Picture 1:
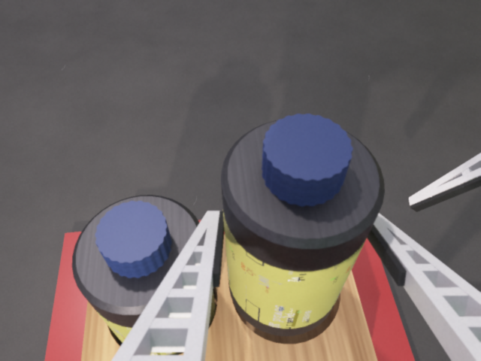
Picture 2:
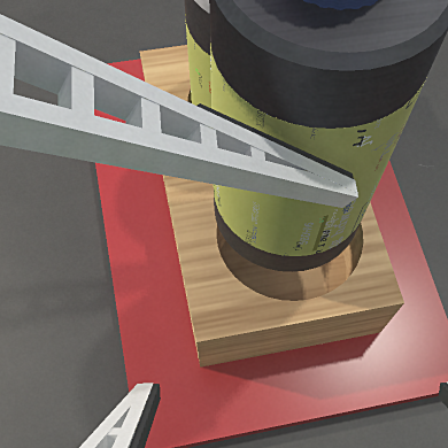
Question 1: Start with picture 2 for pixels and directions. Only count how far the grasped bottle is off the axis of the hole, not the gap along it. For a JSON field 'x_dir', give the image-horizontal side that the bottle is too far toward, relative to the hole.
left
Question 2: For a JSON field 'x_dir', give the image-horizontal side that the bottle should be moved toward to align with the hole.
right
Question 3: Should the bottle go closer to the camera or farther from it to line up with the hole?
Closer
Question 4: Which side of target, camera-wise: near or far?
Far.
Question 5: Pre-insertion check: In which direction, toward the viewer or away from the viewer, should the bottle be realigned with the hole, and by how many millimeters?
Toward the viewer, 1.6 mm
